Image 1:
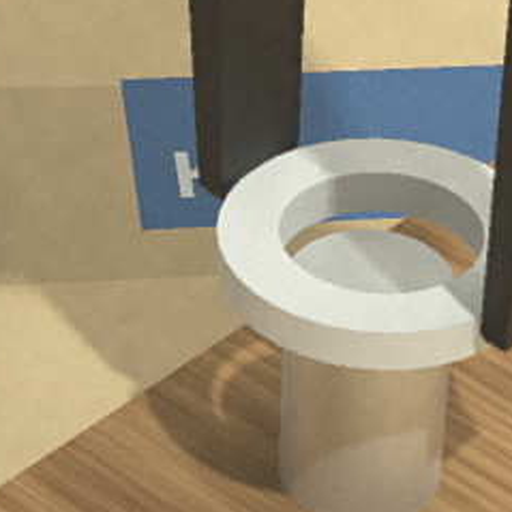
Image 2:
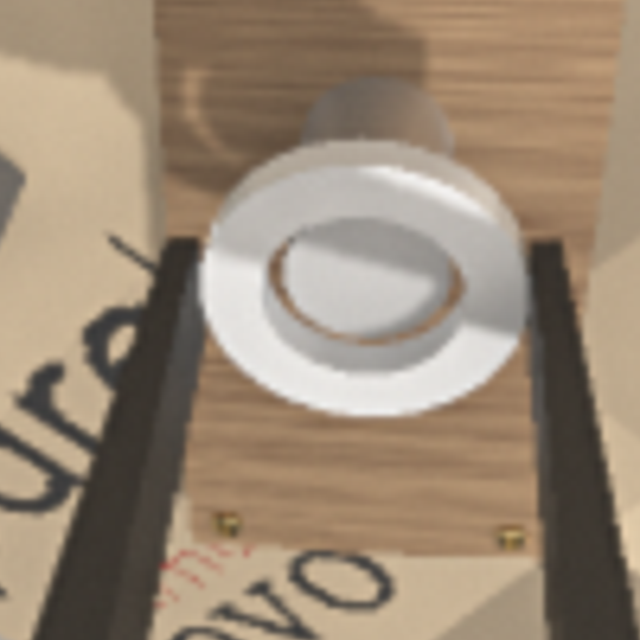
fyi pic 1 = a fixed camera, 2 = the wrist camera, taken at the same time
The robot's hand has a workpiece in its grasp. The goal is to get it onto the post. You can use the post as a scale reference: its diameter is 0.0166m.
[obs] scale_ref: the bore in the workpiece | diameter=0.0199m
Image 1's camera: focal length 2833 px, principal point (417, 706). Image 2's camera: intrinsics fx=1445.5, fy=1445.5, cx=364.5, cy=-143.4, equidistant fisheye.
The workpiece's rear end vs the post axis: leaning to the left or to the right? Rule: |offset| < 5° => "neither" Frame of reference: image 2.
neither
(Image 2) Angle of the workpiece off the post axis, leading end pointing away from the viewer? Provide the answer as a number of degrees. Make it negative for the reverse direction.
1
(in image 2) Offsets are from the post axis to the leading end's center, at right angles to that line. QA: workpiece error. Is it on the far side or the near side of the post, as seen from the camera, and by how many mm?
Near side, 1.4 mm
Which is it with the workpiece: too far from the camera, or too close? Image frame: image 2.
Too close to the camera, 1.4 mm.
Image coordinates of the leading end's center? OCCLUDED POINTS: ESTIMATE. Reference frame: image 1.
(379, 270)
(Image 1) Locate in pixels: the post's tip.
(370, 282)
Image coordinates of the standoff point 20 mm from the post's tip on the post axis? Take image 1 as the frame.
(380, 108)
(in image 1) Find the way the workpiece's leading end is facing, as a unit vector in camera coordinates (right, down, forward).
[-0.05, 0.71, 0.71]
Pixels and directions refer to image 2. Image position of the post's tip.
(367, 276)
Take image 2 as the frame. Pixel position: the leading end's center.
(366, 269)
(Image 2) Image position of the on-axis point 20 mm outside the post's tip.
(357, 419)
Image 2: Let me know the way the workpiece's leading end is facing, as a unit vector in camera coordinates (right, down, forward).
[0.07, -0.38, 0.92]
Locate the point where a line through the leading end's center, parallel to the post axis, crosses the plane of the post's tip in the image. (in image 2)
(367, 266)
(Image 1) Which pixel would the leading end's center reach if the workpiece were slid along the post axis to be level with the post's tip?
(379, 275)
